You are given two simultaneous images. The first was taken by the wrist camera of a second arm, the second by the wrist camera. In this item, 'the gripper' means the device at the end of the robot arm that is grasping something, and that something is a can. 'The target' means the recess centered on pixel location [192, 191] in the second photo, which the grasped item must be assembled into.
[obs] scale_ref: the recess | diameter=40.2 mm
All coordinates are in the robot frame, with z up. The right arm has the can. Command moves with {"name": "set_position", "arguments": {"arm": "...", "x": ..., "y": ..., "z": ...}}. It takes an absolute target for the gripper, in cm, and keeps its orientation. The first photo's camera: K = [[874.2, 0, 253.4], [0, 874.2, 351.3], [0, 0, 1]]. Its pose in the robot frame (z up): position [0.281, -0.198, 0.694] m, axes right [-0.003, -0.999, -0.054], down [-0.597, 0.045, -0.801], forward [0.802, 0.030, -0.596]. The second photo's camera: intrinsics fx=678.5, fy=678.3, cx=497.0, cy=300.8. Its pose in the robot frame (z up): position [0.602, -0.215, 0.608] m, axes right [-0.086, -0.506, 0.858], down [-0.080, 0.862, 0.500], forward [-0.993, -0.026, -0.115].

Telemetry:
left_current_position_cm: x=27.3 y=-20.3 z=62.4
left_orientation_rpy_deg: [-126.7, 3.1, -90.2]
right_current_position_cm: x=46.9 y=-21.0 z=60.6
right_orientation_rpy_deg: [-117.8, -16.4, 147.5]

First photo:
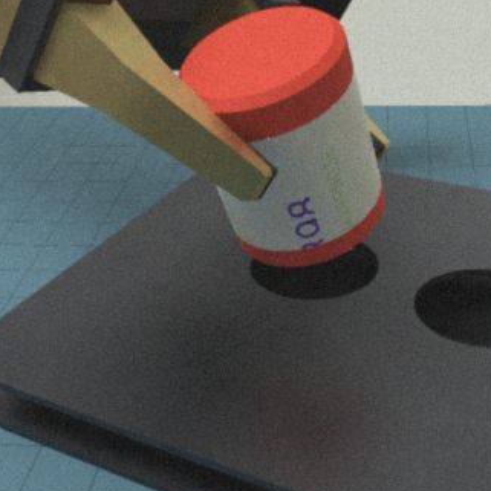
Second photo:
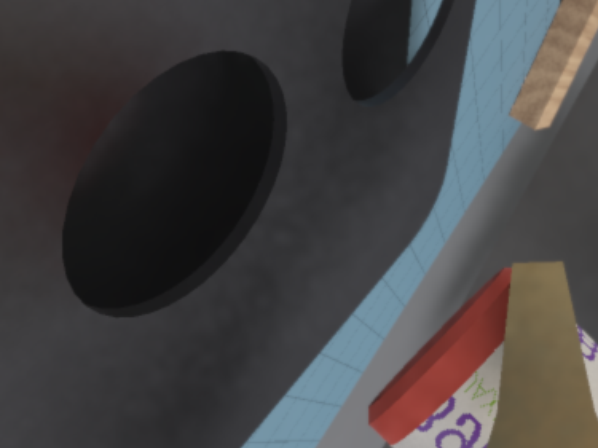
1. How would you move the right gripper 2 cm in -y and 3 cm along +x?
{"name": "set_position", "arguments": {"arm": "right", "x": 49.9, "y": -23.0, "z": 60.6}}
